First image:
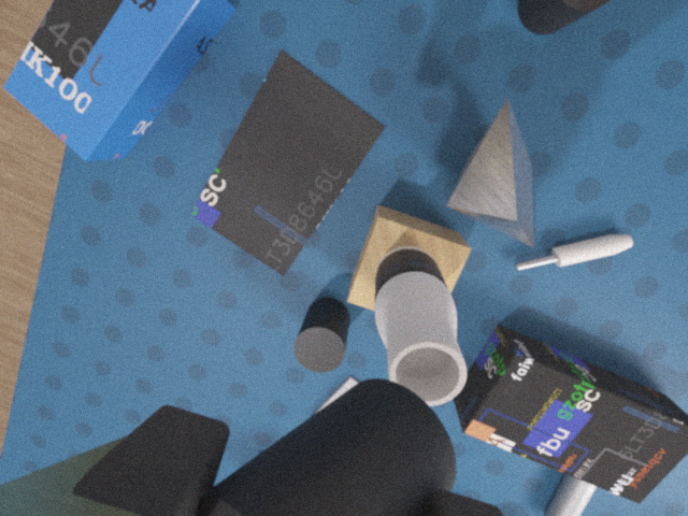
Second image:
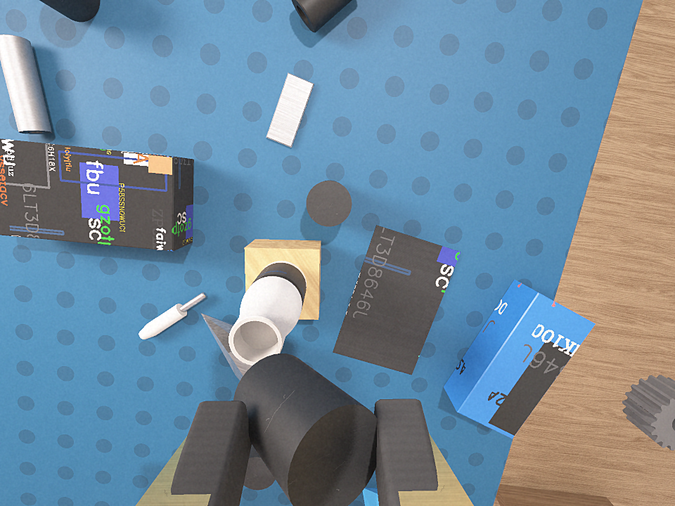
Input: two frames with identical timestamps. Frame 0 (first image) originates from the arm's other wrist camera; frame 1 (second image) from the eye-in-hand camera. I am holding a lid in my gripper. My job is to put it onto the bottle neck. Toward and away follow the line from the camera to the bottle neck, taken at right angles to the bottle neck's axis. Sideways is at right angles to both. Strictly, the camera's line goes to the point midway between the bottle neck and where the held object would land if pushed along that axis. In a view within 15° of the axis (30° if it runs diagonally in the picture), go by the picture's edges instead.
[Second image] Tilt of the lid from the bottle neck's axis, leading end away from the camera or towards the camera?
Away
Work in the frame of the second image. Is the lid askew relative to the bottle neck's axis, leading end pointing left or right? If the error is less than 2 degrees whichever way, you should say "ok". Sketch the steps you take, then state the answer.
Leading end at x=273, y=393
30 mm back along its center line: x=333, y=455
If it were straight, that would be at x=248, y=486
The difference has a component of 72.3 px right
At about 4.98 px/mm, that's 72.3 / 4.98 = 14.5 mm
Its rear end leans asin(14.5 / 30) = 29° that way, so its leading end points left
Answer: Left
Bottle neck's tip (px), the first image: x=427, y=375
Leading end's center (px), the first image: x=393, y=440
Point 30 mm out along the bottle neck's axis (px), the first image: x=449, y=482
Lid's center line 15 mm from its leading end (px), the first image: x=340, y=497
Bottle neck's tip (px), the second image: x=255, y=341
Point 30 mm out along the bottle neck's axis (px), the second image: x=231, y=392
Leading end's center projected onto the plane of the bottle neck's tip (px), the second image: x=286, y=347
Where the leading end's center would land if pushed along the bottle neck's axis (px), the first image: x=389, y=354
